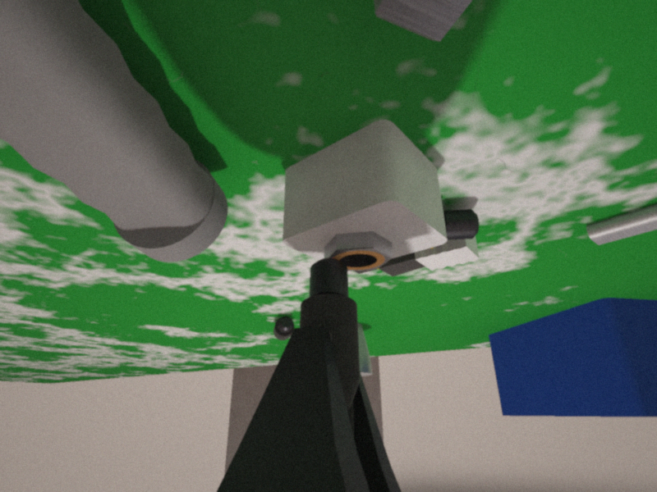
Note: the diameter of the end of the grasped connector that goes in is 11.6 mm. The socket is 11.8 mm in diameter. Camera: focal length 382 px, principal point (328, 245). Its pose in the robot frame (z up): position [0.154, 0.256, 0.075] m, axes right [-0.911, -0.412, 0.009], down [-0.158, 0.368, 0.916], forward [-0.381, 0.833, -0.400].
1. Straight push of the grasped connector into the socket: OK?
No. Swing the grasped connector's tail end 10° away from the camera, pivoting on its tip. Move the grasped connector 9 mm right and 1 mm away from the camera. Then push it straight in.
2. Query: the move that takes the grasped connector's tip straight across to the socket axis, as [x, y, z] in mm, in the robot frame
[-8.5, -3.4, 0.0]
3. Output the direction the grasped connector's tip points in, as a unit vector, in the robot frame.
[-0.08, 0.15, -0.99]
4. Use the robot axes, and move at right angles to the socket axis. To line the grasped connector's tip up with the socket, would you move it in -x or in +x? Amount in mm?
-x, 9 mm
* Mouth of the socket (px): (358, 260)
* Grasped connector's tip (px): (328, 264)
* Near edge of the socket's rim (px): (358, 253)
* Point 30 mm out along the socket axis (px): (362, 360)
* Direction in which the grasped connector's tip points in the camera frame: [0.00, -0.84, 0.55]
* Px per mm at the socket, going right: 3.2
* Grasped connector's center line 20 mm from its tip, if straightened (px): (329, 329)
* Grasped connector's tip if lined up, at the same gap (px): (358, 264)
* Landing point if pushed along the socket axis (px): (328, 260)
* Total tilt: 10°
